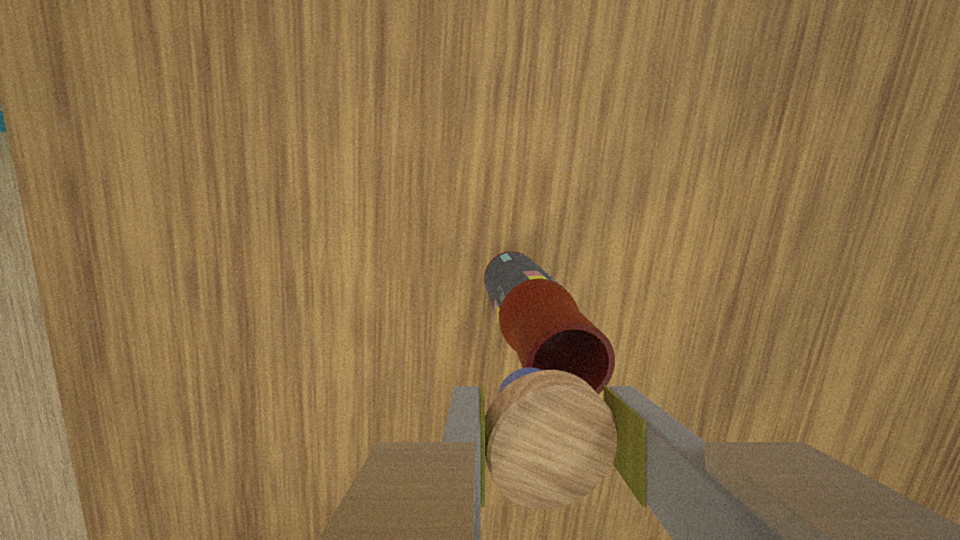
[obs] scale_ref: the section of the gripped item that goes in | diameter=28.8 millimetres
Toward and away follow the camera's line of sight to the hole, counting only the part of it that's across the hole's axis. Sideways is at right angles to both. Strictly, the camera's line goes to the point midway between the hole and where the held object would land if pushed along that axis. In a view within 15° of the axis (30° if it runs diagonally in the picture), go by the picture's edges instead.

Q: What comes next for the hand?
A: Swing the gripped item's back end 5° left, pivoting on its leading end. Move the gripped item 20 mm right and 2 mm closer to the camera. Then push it straight in.
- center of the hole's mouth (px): (570, 365)
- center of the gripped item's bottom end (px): (526, 395)
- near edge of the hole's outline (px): (555, 333)
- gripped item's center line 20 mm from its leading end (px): (543, 428)
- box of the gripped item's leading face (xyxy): [497, 367, 555, 422]
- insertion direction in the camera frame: [-0.08, -0.22, 0.97]
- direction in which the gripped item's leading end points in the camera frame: [-0.15, -0.17, 0.97]
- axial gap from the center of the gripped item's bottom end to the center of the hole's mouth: 2 mm
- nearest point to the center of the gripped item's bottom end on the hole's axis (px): (572, 368)
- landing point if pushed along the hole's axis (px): (525, 392)
